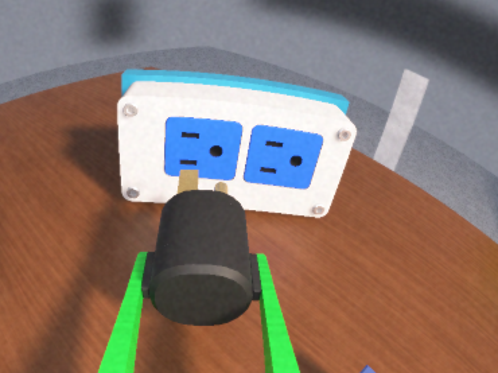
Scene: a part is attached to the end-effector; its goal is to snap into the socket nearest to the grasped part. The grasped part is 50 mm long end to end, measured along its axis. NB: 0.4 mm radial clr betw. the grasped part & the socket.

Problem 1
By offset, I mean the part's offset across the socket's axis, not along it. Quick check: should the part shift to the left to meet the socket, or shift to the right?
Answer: It should shift to the left.

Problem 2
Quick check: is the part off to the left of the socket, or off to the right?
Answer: It's off to the right.

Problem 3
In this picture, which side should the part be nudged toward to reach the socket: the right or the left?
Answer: It should be nudged toward the left.

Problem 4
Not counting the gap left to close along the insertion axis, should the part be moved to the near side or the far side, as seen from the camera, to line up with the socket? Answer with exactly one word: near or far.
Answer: near

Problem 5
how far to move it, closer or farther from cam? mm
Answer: closer, 2 mm

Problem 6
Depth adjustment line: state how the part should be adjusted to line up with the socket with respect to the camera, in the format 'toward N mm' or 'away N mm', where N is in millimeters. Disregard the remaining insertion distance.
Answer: toward 2 mm

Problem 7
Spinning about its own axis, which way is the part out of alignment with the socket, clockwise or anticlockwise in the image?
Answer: It's out anticlockwise.

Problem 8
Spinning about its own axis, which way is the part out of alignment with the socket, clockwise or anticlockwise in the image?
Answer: It's out anticlockwise.

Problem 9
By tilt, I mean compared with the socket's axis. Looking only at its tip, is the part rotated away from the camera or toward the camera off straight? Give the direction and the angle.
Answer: Toward the camera, 3°
